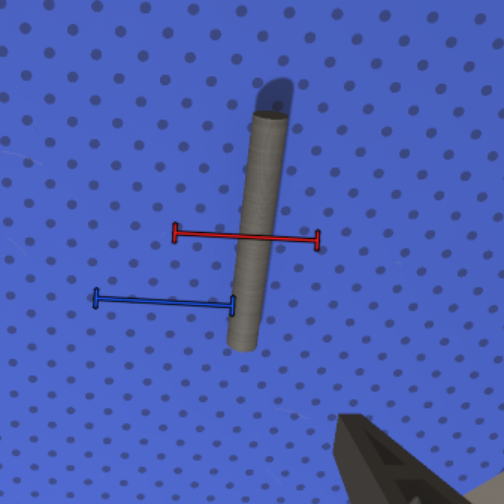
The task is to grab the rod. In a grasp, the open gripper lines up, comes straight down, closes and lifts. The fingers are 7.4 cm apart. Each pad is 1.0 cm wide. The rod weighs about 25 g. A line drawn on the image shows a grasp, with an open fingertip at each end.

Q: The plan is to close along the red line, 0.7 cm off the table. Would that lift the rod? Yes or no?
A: Yes
